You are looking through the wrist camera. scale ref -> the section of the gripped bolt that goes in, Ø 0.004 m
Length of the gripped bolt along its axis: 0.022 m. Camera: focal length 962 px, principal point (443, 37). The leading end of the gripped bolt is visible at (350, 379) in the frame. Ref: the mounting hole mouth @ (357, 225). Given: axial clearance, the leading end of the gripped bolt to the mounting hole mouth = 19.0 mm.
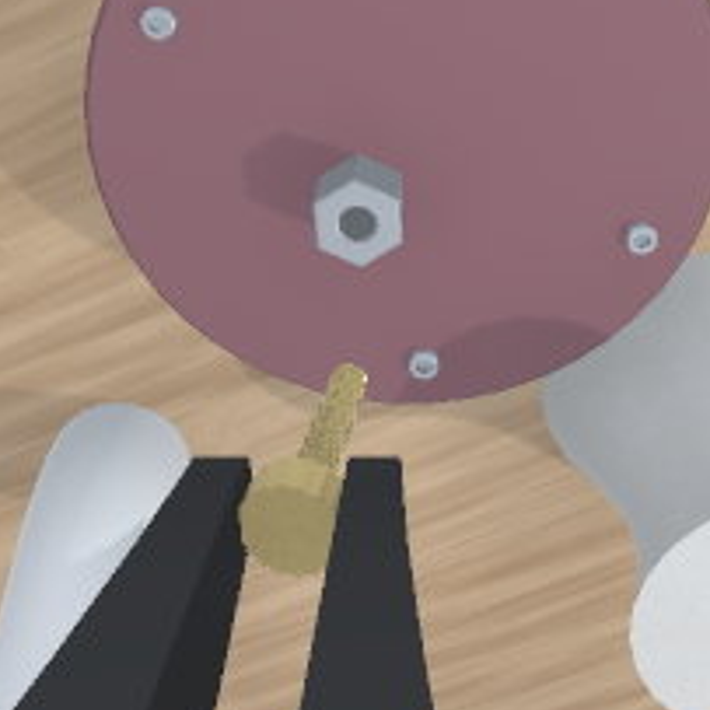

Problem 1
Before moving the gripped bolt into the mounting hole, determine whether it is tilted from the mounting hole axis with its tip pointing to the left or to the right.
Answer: right

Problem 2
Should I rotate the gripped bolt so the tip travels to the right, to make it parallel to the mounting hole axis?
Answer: no

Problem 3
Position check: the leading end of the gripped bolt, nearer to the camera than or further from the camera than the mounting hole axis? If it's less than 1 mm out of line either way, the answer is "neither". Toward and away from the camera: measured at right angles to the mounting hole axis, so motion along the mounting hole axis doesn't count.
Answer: further

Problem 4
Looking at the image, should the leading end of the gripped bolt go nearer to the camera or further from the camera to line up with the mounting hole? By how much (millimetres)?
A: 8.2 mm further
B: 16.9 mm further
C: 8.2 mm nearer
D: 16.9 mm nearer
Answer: C
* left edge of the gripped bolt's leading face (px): (332, 375)
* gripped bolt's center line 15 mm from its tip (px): (311, 477)
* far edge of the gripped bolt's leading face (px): (348, 394)
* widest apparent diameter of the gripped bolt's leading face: 37 px
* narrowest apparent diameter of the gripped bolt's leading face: 31 px
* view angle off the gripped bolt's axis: 38°
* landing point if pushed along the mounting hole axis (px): (361, 285)
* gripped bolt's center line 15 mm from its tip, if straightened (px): (337, 481)
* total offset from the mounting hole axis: 8.3 mm
